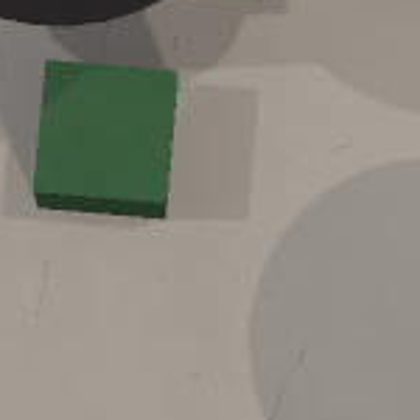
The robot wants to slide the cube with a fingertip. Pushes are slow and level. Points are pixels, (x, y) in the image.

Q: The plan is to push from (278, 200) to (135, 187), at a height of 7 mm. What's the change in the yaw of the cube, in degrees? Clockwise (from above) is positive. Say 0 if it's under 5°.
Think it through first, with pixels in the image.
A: In the image, it goes mostly left.
The center of mass is at (106, 141). Projected to the push's height, it's at (107, 145).
The push's line passes below the center of mass.
Pushing left, below the center of mass, turns it clockwise.
Answer: 17
